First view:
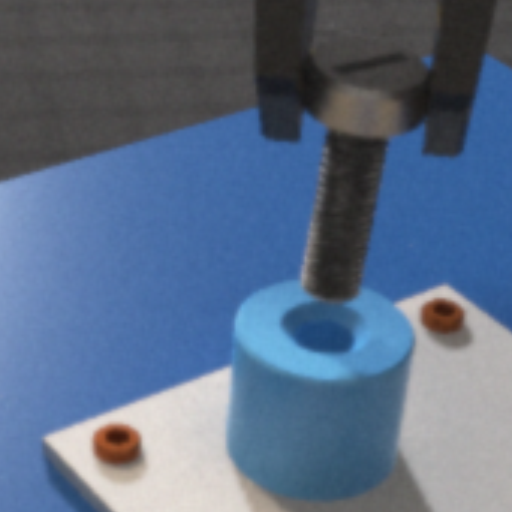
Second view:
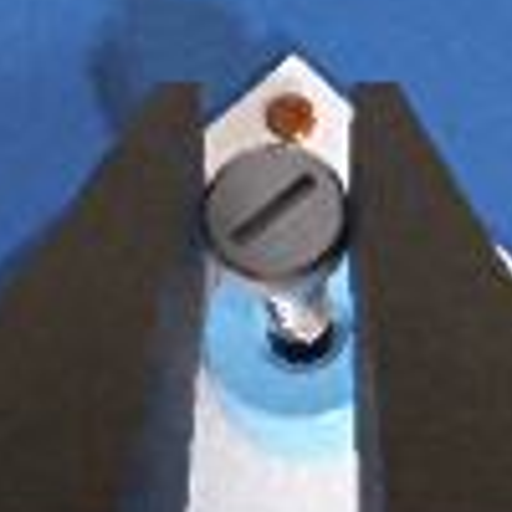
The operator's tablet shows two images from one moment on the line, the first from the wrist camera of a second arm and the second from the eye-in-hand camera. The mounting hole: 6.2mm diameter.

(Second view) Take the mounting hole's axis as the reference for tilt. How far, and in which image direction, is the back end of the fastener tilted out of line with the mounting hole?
3° to the left
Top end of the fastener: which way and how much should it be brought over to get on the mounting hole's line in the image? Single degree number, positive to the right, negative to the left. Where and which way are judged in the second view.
3°
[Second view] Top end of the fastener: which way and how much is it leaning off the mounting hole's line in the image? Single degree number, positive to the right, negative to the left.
-3°
